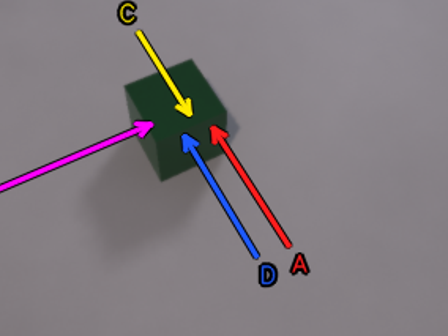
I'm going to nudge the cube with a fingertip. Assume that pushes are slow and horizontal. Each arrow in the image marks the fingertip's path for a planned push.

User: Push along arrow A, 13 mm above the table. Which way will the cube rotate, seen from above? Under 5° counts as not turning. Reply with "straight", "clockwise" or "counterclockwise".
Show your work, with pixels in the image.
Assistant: The push goes from (288, 245) to (213, 128).
In the image, it goes mostly up.
The center of mass is at (176, 120).
The push's line passes right of the center of mass.
Pushing up, right of the center of mass, turns it counterclockwise.
Answer: counterclockwise
